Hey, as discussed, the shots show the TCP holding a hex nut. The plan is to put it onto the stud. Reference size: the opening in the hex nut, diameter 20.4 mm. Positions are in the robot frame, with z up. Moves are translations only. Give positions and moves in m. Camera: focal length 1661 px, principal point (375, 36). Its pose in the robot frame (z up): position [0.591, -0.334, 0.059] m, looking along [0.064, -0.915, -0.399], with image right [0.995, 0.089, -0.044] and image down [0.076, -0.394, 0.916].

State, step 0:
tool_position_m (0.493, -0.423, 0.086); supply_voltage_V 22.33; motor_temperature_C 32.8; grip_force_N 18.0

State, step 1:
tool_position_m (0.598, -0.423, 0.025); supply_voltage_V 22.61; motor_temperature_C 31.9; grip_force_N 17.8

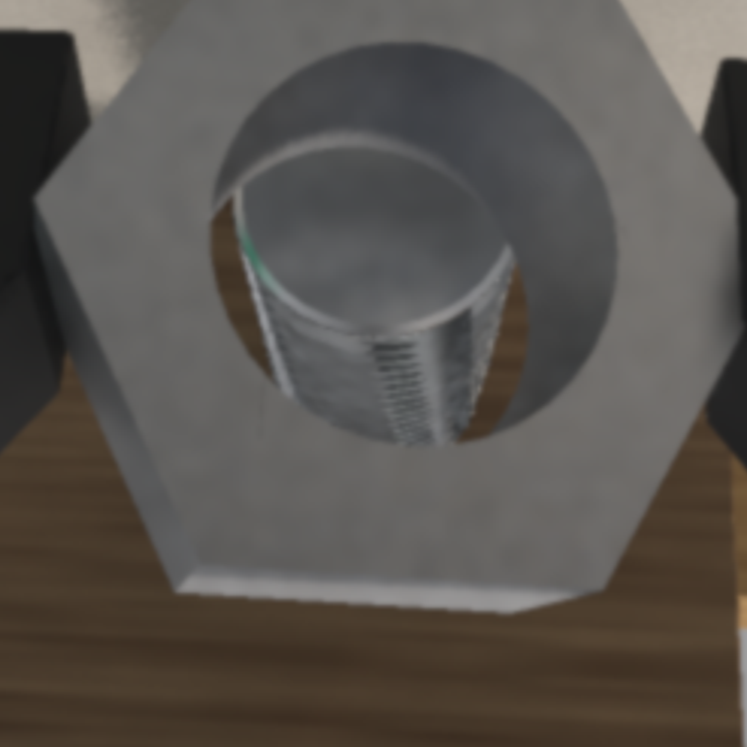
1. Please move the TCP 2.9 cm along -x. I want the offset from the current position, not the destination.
(-0.029, 0.000, 0.000)
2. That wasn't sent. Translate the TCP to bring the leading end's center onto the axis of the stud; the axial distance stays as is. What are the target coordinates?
(0.599, -0.423, 0.014)
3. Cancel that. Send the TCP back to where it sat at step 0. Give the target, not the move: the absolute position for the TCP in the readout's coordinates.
(0.493, -0.423, 0.086)
